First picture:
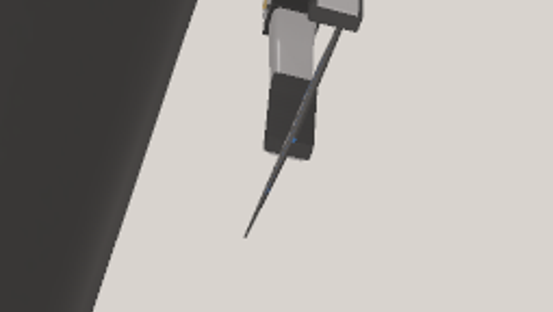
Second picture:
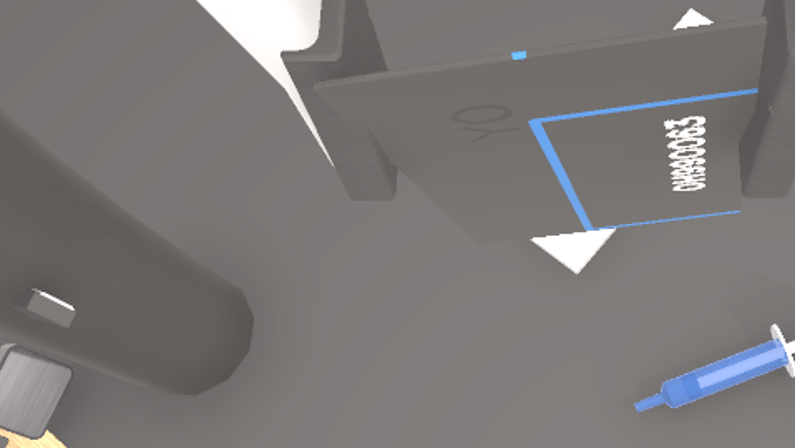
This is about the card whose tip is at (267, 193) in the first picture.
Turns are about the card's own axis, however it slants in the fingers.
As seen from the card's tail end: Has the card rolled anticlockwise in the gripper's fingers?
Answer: Yes
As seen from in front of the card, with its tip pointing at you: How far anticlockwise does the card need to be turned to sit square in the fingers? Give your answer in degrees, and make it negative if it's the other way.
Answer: 4.9
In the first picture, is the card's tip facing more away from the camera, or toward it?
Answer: Toward
